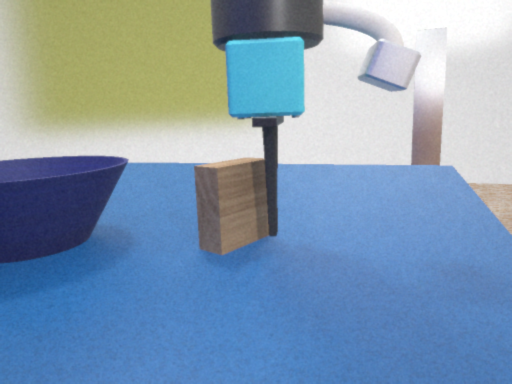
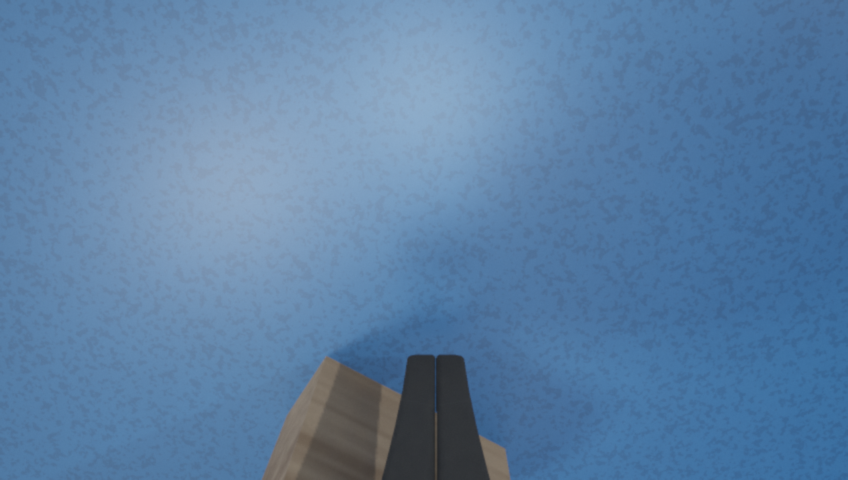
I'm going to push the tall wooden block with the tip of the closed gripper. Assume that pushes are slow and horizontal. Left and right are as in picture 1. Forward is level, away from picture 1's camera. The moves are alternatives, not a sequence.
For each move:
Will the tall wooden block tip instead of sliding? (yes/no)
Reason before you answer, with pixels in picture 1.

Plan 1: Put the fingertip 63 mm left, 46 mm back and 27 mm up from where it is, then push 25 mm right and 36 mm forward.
Center of mass: (234, 202)
Path: (171, 217) to (217, 203)
The push is 36 mm up, and the edge of the base is 29 mm past the center of mass.
Tipping takes table friction over about 0.8, and most tables have less.
Answer: no

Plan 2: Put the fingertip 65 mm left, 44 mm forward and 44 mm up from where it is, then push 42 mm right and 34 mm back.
Center of mass: (234, 202)
Path: (190, 169) to (239, 174)
The push is 53 mm up, and the edge of the base is 11 mm past the center of mass.
Tipping takes table friction over about 0.2, and most tables have more.
Answer: yes

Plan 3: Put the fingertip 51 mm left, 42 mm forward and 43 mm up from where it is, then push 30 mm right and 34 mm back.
Center of mass: (234, 202)
Path: (206, 170) to (241, 175)
The push is 52 mm up, and the edge of the base is 12 mm past the center of mass.
Tipping takes table friction over about 0.2, and most tables have more.
Answer: yes

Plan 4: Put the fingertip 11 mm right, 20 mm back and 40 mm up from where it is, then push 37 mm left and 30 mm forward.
Center of mass: (234, 202)
Path: (290, 184) to (236, 179)
The push is 49 mm up, and the edge of the base is 11 mm past the center of mass.
Tipping takes table friction over about 0.2, and most tables have more.
Answer: yes

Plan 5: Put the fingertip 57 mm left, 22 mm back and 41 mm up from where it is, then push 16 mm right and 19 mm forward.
Center of mass: (234, 202)
Path: (186, 187) to (213, 181)
The push is 50 mm up, and the edge of the base is 28 mm past the center of mass.
Tipping takes table friction over about 0.6, and most tables have less.
Answer: no

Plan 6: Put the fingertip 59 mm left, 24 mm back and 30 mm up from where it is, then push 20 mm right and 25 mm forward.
Center of mass: (234, 202)
Path: (183, 203) to (217, 194)
The push is 40 mm up, and the edge of the base is 28 mm past the center of mass.
Tipping takes table friction over about 0.7, and most tables have less.
Answer: no
